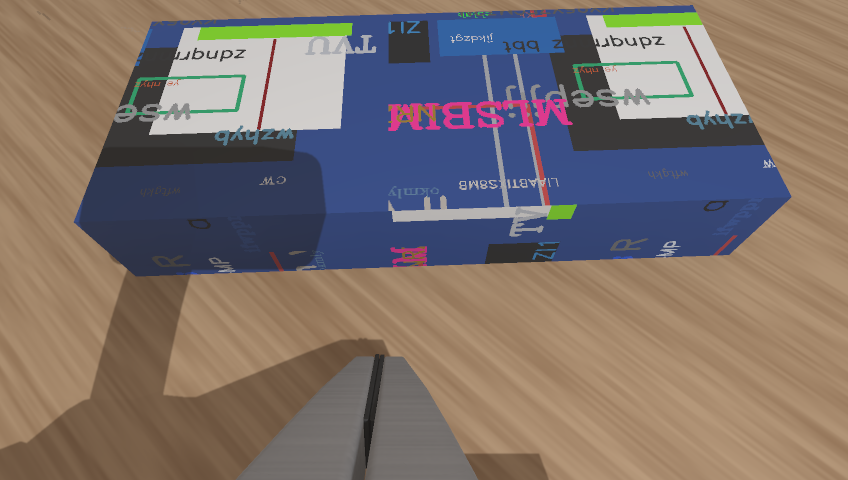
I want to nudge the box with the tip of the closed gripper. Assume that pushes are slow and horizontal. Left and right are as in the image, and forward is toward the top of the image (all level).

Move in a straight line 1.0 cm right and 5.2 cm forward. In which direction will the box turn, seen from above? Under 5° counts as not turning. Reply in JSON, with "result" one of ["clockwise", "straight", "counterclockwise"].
{"result": "straight"}
